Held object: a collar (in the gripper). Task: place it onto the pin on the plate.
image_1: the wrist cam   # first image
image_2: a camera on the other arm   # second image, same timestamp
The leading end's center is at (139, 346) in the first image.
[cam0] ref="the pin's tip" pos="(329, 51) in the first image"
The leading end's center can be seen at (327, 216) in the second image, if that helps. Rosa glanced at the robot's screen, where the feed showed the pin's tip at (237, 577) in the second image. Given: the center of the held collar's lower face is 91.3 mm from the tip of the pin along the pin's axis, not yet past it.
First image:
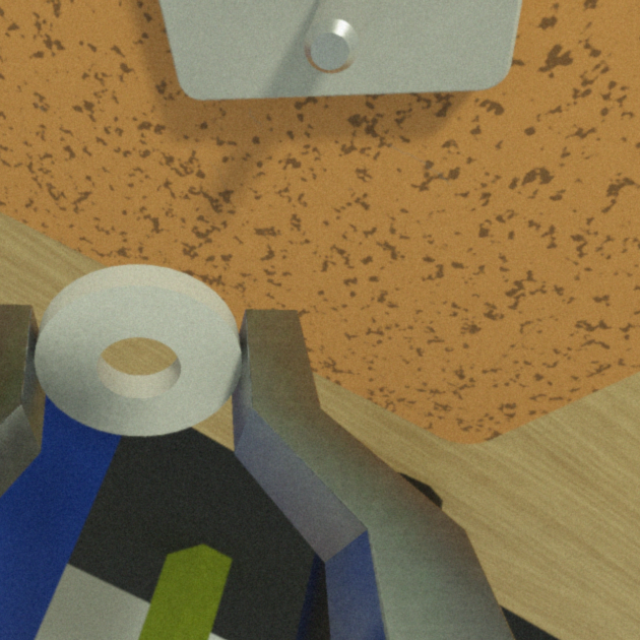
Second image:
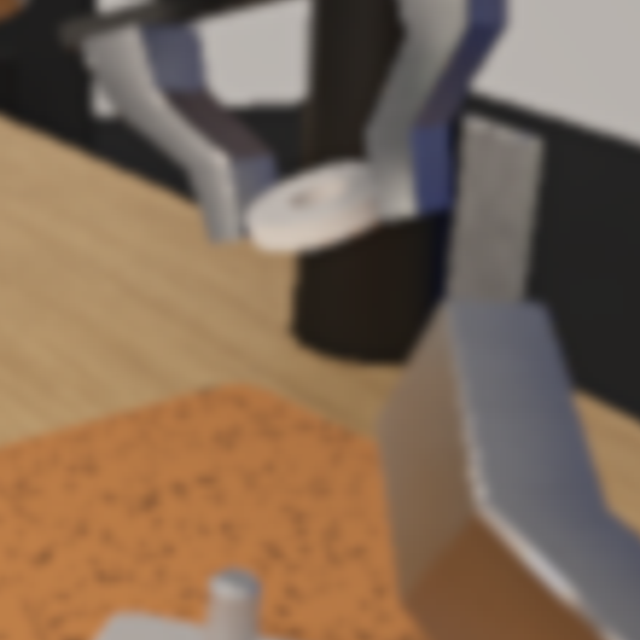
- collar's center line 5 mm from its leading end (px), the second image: (319, 195)

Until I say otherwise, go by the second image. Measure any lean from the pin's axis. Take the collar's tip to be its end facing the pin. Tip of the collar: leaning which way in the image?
Right

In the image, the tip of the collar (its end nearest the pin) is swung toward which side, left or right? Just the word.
right

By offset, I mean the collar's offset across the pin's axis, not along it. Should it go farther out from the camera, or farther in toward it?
Farther out from the camera, 3.8 mm.

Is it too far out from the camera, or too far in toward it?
Too far in toward the camera, 3.8 mm.

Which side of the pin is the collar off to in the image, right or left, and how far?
Right, 12.8 mm

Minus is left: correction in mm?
-12.8 mm
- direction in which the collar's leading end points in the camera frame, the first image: [-0.02, -0.71, 0.70]
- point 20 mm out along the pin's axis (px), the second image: (244, 503)
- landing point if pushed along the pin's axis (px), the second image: (289, 591)
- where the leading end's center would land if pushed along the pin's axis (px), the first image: (272, 48)
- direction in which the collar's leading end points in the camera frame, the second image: [0.39, 0.84, 0.38]
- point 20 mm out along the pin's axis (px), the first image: (311, 102)
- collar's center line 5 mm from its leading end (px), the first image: (138, 367)

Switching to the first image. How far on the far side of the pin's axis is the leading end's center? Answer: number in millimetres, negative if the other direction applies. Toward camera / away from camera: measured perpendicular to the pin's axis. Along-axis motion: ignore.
4.4

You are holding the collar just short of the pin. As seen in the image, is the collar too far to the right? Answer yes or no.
No
